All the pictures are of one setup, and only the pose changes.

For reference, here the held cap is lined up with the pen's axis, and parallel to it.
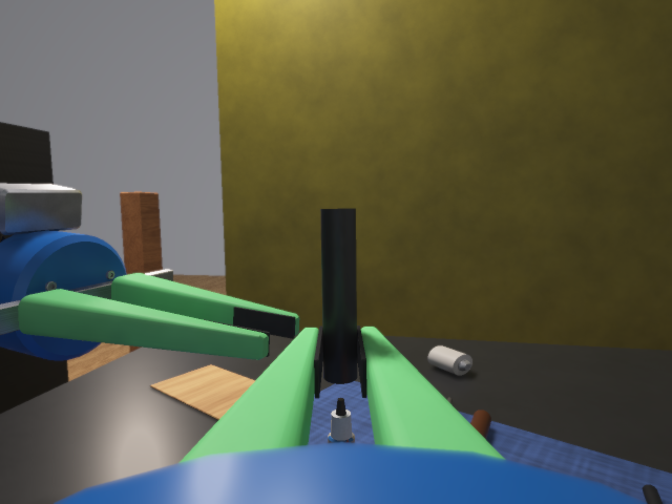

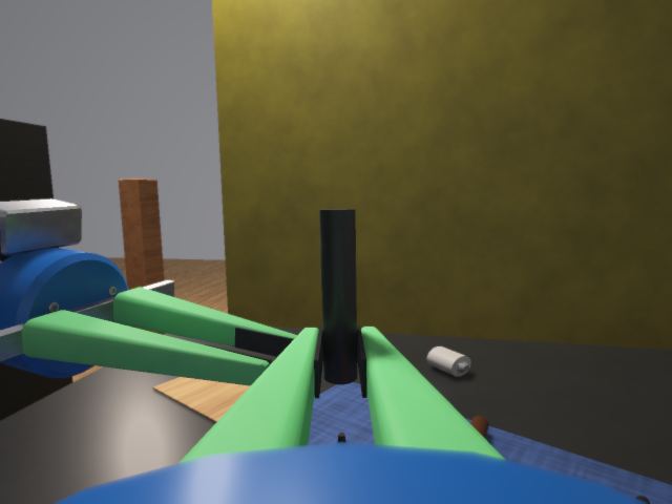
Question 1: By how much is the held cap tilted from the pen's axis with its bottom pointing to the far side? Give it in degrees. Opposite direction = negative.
0

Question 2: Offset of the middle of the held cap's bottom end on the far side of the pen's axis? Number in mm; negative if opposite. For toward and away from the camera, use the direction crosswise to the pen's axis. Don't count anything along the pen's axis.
-0.3
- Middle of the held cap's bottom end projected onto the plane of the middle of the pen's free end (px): (341, 435)
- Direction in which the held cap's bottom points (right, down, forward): [0.02, 0.99, 0.13]
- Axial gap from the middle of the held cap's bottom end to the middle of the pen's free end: 20.1 mm

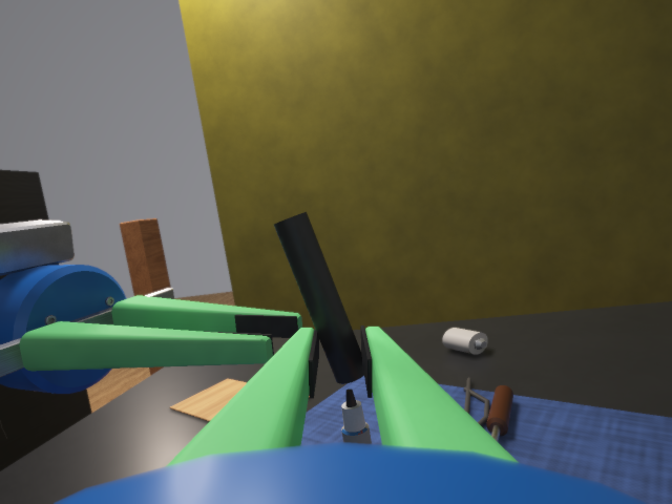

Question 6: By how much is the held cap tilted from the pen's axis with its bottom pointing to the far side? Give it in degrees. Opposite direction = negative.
0

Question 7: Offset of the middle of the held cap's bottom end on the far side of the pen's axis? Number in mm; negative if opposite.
2.4
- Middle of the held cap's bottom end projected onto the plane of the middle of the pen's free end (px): (354, 386)
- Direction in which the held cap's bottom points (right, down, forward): [0.36, 0.93, 0.09]
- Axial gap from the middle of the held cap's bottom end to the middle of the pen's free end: 3.7 mm

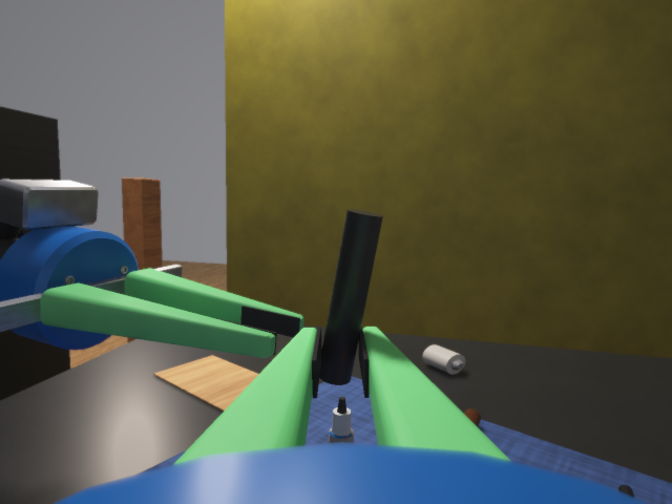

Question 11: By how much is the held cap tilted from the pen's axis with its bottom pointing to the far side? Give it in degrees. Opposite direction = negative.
5

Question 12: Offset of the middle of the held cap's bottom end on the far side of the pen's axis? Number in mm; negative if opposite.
-11.0
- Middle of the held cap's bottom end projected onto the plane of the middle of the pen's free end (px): (333, 413)
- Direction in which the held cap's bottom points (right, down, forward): [-0.17, 0.97, 0.20]
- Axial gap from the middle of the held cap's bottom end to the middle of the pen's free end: 12.6 mm

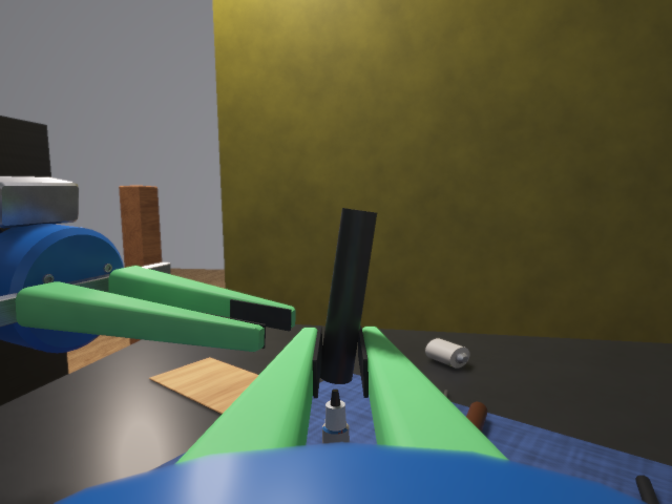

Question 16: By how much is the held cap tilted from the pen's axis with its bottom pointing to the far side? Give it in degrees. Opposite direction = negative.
0

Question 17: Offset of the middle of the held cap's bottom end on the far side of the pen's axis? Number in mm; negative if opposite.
-1.3
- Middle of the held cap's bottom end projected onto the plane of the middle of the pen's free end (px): (335, 391)
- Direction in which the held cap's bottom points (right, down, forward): [-0.14, 0.98, 0.11]
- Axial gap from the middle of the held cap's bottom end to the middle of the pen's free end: 5.0 mm

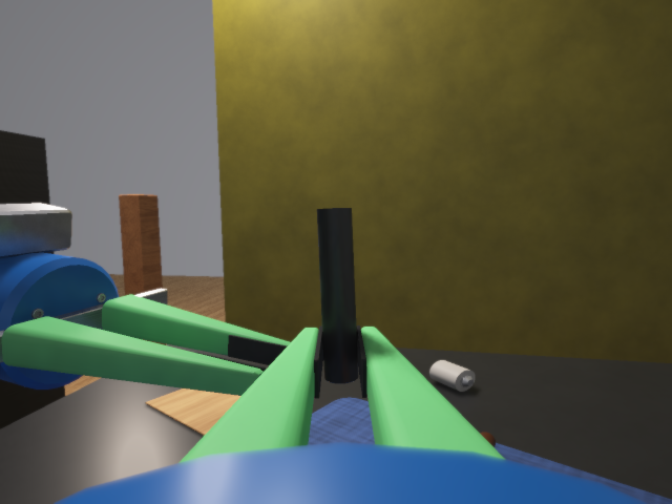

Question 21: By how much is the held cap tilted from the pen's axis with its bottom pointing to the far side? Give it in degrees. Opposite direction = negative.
-1

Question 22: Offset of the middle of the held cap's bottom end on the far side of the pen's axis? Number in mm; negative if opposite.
9.5
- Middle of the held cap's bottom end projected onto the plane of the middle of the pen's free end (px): (342, 431)
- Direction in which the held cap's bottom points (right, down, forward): [0.04, 1.00, 0.07]
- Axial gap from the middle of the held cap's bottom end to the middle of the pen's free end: 18.3 mm
